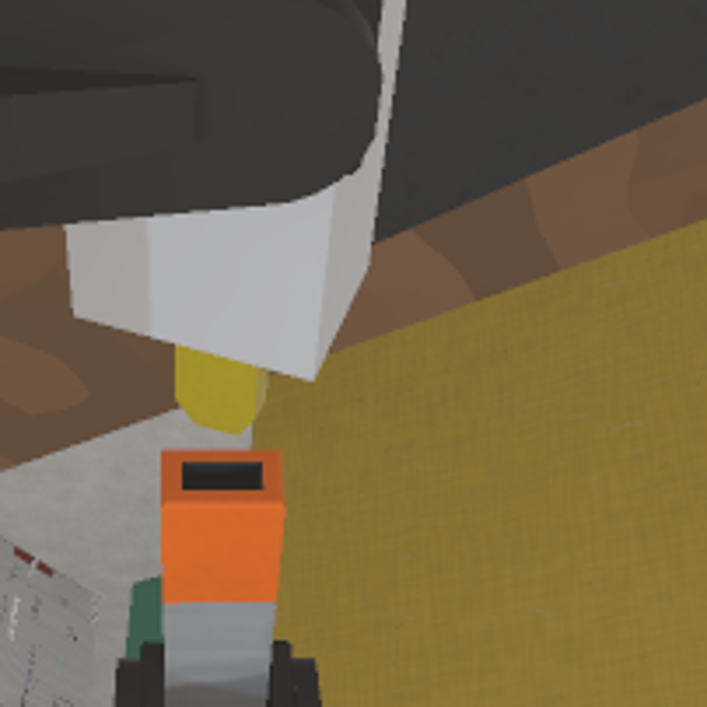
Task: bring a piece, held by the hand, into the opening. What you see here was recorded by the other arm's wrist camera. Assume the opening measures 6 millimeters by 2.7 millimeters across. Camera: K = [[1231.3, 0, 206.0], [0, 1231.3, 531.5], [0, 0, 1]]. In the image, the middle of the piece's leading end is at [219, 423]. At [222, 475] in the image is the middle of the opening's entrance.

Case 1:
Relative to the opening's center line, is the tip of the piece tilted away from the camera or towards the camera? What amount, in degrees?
0 degrees

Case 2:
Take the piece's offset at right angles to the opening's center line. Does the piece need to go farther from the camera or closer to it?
Farther from the camera, by 5 mm.

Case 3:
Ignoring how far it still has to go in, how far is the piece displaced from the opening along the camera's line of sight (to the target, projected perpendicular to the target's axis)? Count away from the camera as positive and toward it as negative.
-5 mm

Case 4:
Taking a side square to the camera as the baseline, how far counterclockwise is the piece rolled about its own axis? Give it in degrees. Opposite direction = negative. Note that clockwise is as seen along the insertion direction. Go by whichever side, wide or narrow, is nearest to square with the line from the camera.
-19

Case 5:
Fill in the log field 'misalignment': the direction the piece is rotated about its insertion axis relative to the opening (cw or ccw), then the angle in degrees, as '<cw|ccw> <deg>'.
cw 22

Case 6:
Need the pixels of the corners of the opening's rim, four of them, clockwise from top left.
[183, 463], [259, 463], [261, 488], [183, 488]

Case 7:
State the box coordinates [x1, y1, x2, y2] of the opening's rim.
[183, 463, 261, 488]

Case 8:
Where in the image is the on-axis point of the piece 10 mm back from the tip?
[223, 312]

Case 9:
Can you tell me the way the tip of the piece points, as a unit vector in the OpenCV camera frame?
[-0.01, 0.64, 0.77]

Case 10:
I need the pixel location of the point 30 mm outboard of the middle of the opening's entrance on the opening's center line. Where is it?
[233, 141]

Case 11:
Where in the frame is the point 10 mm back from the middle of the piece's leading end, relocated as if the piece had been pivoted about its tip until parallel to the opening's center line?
[223, 312]

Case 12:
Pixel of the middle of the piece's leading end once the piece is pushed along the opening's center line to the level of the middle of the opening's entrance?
[216, 526]
